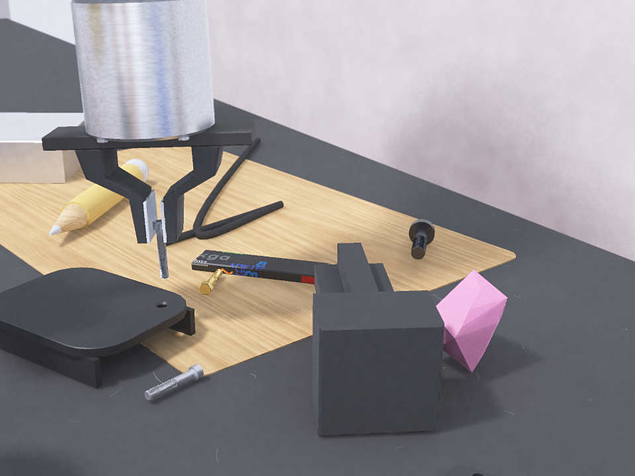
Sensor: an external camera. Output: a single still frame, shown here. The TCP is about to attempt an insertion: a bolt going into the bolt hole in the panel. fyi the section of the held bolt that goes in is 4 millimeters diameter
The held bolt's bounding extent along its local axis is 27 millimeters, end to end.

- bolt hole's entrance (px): (161, 304)
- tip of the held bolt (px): (164, 277)
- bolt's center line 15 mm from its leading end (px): (161, 246)
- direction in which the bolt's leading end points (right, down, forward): [0.03, 0.95, 0.32]
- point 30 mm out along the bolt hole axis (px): (158, 242)
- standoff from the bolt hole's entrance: 8.0 mm
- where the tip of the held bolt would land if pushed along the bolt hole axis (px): (165, 293)

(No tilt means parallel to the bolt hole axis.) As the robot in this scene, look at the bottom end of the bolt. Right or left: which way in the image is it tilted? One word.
right

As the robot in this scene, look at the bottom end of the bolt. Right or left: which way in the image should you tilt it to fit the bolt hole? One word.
left

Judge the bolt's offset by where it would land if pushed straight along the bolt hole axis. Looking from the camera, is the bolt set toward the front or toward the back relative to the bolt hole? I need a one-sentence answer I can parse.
It is set toward the back.

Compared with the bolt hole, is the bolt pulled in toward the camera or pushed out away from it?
Pushed out
